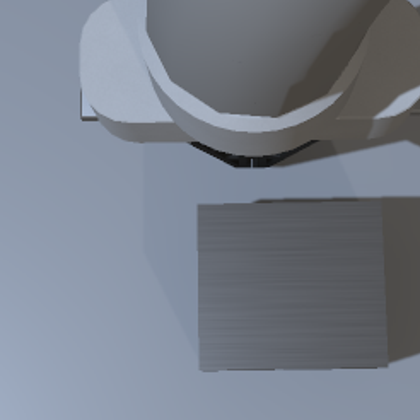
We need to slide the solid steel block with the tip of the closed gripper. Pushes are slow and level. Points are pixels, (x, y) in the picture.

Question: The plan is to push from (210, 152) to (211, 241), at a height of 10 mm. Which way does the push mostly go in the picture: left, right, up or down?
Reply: down

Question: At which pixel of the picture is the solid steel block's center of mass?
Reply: (288, 289)

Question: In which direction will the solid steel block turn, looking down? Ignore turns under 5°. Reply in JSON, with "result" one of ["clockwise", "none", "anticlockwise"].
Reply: {"result": "anticlockwise"}
